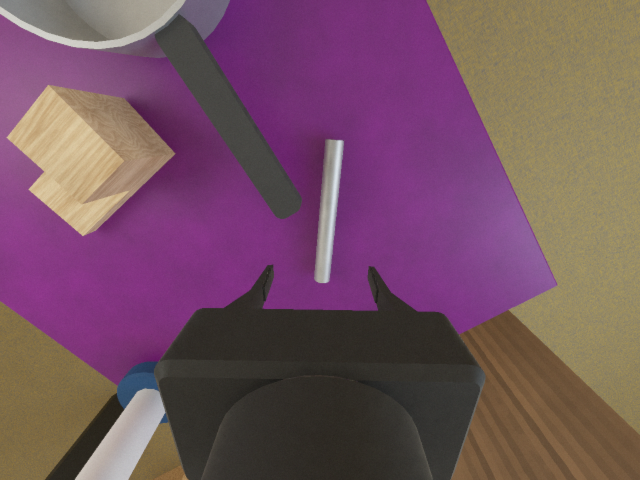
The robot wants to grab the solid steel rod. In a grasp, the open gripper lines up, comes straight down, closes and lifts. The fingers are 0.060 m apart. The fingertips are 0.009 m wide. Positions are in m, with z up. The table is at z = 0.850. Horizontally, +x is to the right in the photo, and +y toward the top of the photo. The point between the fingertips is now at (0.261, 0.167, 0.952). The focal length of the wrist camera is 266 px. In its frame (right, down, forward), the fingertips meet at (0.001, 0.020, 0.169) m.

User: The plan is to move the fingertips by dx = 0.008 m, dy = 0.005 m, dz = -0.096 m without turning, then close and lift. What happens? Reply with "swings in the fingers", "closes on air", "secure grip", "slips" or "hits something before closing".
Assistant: secure grip
